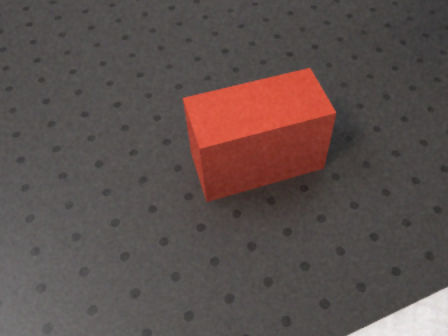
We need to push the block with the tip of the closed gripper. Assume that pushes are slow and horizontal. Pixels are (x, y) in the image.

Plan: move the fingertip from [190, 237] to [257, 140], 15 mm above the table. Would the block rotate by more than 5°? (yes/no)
yes
